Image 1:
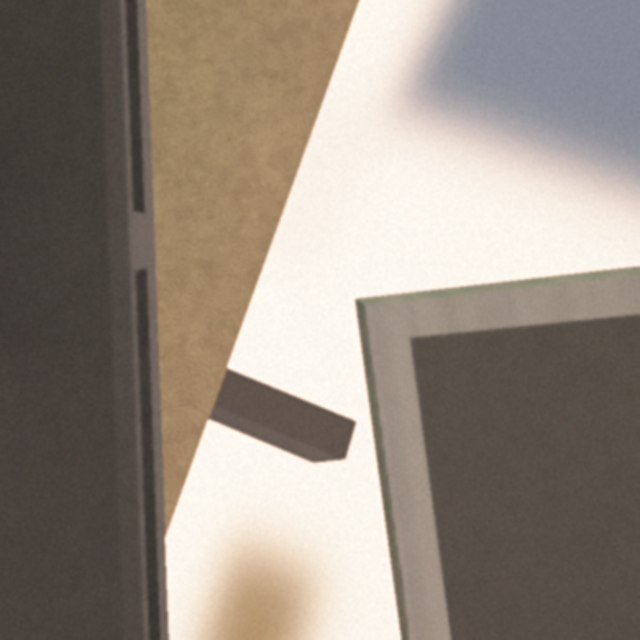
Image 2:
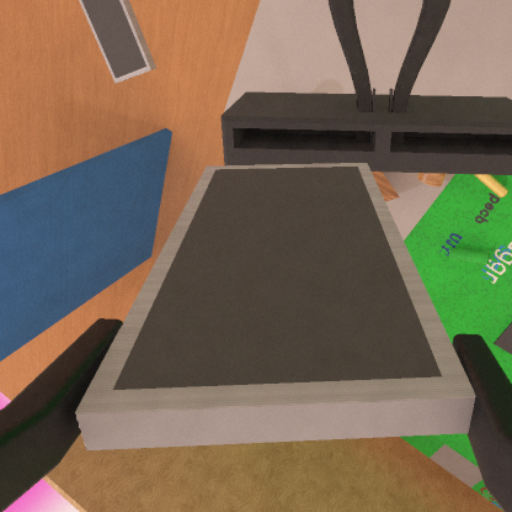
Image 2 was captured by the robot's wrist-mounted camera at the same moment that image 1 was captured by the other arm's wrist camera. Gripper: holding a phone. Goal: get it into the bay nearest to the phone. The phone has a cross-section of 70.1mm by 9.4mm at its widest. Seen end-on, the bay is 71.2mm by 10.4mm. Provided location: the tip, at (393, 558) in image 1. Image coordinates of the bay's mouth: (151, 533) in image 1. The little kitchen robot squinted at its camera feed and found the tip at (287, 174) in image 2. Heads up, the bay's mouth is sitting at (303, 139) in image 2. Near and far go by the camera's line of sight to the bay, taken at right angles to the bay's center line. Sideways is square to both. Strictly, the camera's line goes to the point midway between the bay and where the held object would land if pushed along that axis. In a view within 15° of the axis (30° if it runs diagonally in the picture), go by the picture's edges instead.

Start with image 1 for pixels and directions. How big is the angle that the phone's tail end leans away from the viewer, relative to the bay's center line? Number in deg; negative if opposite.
-3
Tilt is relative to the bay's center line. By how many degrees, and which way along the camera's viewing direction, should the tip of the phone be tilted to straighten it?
3° toward the camera
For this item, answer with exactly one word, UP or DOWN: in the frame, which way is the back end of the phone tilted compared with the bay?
UP
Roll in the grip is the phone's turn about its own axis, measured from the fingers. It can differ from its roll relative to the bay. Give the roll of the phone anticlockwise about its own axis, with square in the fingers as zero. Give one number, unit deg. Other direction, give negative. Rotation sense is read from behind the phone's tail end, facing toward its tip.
1
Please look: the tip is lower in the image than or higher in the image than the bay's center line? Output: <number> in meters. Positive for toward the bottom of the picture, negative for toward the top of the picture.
0.002
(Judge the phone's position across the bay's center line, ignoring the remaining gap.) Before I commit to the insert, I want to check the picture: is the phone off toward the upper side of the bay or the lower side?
It's off toward the lower side in the picture.
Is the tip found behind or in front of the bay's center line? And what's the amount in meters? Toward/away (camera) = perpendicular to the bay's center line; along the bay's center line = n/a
0.008 m behind
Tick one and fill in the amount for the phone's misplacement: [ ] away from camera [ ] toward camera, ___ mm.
Away from camera, 8 mm
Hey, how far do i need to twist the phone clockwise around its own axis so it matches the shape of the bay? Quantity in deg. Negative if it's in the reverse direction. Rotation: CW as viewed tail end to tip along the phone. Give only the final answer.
1
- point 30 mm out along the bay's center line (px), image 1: (386, 543)
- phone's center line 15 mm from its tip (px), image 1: (513, 553)
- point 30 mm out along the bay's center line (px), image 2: (298, 158)
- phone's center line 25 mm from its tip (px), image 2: (287, 196)
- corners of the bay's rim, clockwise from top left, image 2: (232, 127), (376, 131), (374, 151), (234, 148)
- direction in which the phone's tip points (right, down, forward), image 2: [-0.05, -0.41, 0.91]
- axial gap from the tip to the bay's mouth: 0.032 m
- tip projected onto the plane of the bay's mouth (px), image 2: (294, 152)
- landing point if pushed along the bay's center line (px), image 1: (158, 547)
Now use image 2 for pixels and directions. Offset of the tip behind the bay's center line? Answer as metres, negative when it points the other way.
0.008
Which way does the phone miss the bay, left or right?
left
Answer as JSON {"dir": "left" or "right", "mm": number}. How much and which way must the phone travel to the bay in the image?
{"dir": "right", "mm": 3}
